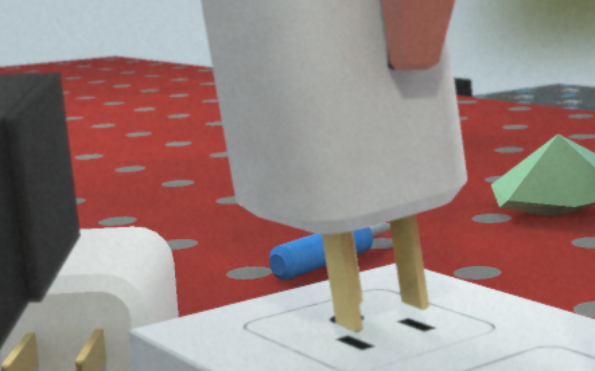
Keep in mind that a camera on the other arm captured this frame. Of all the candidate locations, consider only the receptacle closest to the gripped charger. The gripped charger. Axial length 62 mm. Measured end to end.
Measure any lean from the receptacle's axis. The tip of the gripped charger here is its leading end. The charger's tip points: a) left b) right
b
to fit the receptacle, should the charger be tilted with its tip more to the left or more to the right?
left
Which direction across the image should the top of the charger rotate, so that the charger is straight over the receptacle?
Right
